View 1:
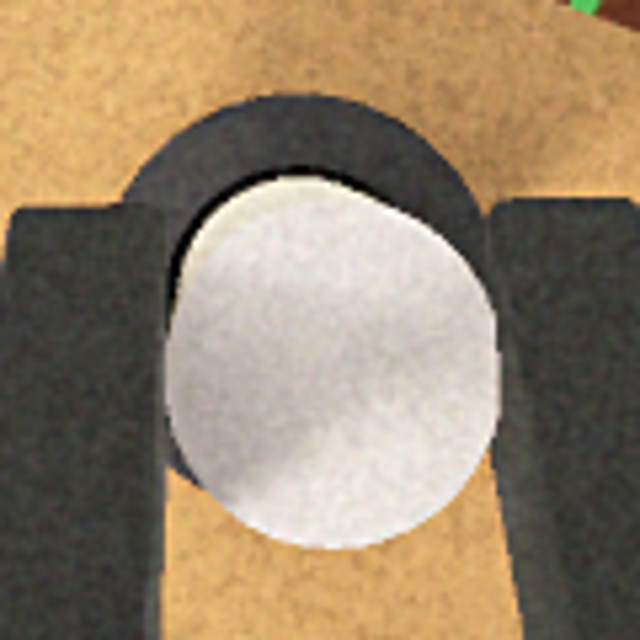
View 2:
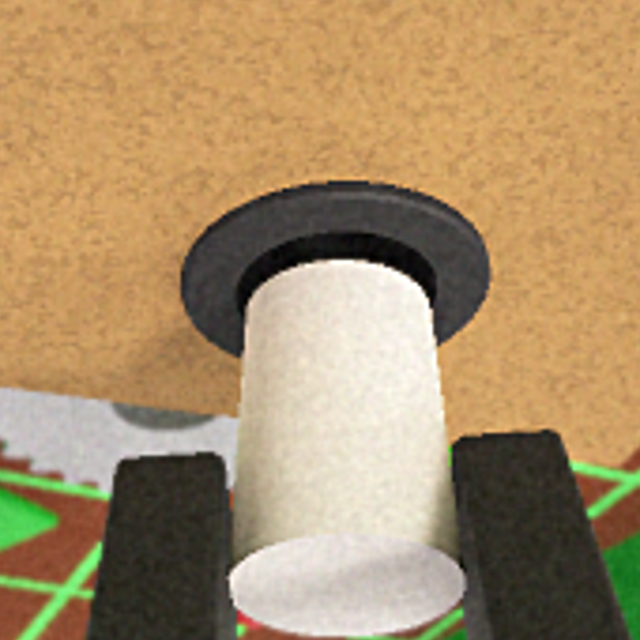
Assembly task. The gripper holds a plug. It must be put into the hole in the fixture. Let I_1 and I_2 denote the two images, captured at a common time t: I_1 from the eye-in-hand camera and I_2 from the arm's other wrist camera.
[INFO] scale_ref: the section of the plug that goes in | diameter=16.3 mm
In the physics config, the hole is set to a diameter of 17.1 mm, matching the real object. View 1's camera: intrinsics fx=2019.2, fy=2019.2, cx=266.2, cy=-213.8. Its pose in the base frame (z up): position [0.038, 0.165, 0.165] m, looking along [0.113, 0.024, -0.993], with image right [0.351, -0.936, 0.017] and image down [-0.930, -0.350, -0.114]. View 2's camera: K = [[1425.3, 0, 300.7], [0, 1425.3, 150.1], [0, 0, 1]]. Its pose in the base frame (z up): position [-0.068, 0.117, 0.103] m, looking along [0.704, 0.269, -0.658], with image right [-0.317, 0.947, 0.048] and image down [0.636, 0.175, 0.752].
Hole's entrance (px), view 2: (336,293)
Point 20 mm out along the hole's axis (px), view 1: (310,354)
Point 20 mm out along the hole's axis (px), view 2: (353,511)
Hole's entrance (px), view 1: (298,302)
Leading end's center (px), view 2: (338,315)
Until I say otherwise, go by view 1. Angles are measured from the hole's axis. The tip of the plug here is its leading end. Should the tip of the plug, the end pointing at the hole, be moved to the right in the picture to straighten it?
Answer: Yes
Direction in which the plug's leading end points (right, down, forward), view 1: [-0.06, 0.11, 0.99]
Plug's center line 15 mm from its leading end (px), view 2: (342,477)
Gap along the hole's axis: 2.0 mm
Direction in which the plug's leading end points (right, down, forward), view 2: [-0.01, -0.75, 0.66]
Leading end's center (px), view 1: (299,302)
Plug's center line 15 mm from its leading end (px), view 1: (319,342)
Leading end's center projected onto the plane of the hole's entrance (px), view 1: (298,298)
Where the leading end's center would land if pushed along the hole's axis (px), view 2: (336,295)
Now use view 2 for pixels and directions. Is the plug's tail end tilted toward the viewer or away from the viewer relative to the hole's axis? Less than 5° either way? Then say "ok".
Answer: ok
